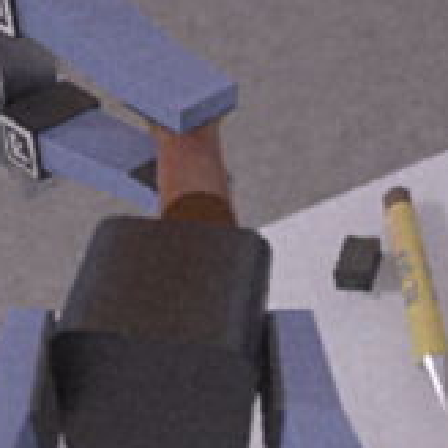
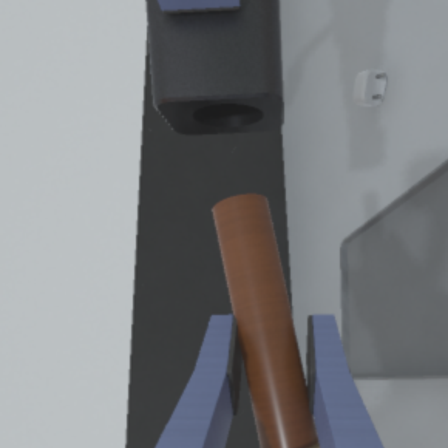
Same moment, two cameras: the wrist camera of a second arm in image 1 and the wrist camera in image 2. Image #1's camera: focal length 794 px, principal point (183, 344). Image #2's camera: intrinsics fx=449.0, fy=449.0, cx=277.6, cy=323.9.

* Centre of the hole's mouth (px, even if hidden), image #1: (174, 299)
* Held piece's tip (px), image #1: (198, 227)
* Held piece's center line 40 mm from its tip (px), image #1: (189, 150)
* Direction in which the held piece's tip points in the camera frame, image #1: [0.04, 0.58, -0.81]
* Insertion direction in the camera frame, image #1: [-0.17, 0.70, -0.69]
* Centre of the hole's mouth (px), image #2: (228, 116)
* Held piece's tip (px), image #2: (240, 205)
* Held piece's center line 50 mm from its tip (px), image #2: (276, 381)
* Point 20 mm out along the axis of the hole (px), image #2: (232, 191)
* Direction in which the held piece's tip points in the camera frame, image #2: [-0.21, -0.98, 0.08]
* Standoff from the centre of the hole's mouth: 23.8 mm
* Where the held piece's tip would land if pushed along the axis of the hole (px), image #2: (235, 116)
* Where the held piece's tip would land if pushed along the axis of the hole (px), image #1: (177, 307)
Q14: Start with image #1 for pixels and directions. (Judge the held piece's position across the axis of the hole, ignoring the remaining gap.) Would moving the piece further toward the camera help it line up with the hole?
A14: Yes
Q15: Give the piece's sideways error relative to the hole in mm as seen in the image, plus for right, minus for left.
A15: +0.9 mm
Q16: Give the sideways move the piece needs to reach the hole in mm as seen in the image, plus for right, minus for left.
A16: -0.9 mm
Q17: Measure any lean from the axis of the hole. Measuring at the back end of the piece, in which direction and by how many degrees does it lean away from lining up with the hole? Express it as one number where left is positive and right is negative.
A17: +9.8°
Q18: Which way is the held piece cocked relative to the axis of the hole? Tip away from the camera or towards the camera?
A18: Towards
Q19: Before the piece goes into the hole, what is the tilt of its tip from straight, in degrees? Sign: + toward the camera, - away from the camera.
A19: +12.0°
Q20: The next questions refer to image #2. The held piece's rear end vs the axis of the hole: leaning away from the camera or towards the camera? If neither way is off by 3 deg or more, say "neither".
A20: Towards
